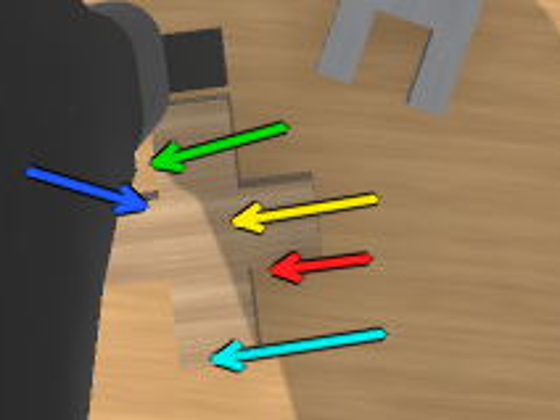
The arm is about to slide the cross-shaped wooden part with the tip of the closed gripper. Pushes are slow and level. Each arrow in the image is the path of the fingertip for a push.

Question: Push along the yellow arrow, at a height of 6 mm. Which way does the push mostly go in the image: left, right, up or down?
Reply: left

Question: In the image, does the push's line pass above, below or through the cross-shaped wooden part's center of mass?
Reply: Through it

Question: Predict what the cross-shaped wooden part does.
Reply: It slides along with almost no turn.
